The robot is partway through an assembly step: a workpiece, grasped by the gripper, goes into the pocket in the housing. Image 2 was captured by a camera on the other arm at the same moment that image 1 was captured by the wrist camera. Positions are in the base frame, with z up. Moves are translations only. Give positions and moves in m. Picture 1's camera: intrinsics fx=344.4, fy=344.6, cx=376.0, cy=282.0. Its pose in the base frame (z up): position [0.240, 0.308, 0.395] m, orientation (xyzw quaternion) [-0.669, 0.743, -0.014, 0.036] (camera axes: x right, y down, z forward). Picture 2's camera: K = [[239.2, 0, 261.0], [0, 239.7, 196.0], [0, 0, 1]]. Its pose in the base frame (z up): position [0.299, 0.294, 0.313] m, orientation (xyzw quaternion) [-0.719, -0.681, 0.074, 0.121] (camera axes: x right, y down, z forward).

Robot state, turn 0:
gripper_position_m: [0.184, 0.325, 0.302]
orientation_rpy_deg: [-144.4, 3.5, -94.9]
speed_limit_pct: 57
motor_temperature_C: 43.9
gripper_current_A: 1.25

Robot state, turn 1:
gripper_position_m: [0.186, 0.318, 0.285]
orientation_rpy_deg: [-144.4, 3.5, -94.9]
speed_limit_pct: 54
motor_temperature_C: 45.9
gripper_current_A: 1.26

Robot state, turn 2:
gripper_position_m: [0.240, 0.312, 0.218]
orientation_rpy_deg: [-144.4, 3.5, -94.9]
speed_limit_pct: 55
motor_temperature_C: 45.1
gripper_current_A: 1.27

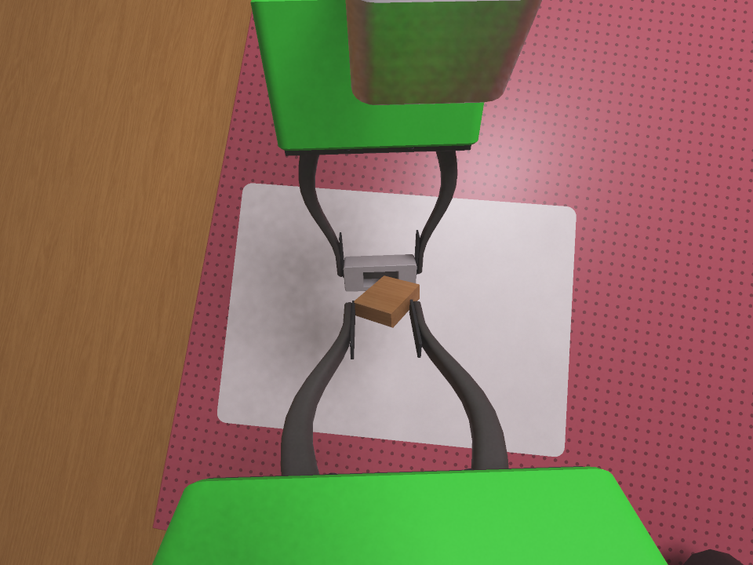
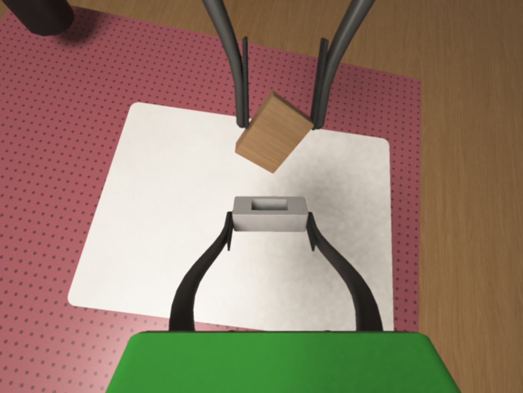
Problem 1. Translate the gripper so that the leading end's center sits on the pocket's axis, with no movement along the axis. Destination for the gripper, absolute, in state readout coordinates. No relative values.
[0.220, 0.324, 0.204]

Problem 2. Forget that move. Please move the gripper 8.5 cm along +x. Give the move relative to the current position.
[0.085, 0.000, 0.000]

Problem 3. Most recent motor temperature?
45.1 C

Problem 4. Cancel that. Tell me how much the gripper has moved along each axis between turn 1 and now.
[0.054, -0.006, -0.067]
